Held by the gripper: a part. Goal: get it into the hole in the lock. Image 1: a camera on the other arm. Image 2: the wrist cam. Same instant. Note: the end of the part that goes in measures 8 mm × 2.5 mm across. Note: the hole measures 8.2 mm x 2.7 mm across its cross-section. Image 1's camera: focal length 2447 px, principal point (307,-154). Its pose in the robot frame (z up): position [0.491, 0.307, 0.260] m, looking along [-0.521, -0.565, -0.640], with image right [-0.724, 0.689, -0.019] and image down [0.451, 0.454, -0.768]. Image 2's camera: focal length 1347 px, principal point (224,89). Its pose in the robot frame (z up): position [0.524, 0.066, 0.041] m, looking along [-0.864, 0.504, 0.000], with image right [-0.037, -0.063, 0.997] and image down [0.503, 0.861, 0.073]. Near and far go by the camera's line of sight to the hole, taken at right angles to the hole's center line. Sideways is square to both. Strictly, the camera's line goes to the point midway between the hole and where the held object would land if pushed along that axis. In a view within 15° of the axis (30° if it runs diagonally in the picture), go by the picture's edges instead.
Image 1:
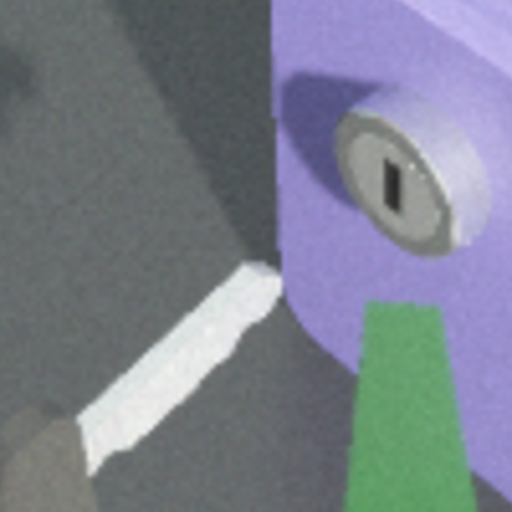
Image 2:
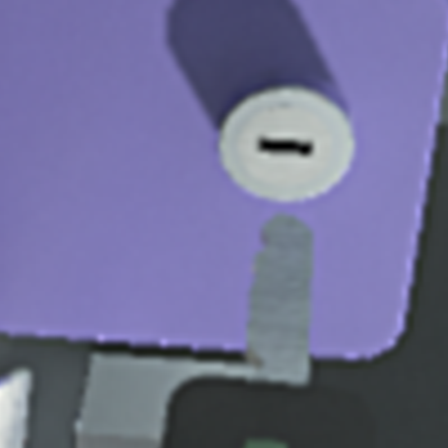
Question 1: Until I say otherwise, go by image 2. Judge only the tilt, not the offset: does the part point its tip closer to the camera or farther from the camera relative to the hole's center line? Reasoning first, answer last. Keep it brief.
Tip at (285,220)
30 mm back along its center line: (272,386)
If it were straight, that would be at (285,370)
The difference has a component of 17.0 px farther from the camera
At about 6.41 px/mm, that's 17.0 / 6.41 = 2.7 mm
Its back end leans asin(2.7 / 30) = 5° that way, so its tip points closer to the camera
So: Closer

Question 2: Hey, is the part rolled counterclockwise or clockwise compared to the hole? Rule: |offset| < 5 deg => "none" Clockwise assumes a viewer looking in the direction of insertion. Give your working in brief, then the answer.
Across its tip, its midline runs from (276,219) to (293,221)
Matched to the hole, that would run from (276,219) to (293,221)
So it's rolled about 0°
So: none

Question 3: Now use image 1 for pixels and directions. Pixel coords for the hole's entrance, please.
(392,186)

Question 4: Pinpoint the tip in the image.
(272,276)

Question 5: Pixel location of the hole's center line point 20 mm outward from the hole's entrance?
(264,282)

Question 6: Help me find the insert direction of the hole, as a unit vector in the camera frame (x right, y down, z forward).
[0.72, -0.45, 0.52]

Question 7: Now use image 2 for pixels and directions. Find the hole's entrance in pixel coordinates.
(285,146)

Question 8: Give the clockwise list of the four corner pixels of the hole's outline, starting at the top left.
(258,136), (313,140), (311,156), (257,152)

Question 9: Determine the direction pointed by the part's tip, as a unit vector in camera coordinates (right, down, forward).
[0.09, -0.58, 0.81]

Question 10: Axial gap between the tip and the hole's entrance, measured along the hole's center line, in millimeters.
18.8 mm

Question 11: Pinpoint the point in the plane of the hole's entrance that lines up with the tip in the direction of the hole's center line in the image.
(284,146)

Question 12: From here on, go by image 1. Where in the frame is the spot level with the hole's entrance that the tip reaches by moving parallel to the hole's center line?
(392,187)

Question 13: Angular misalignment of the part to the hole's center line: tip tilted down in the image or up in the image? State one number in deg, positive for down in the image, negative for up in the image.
-6

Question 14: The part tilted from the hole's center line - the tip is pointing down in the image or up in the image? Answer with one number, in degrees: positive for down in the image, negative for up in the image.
-6
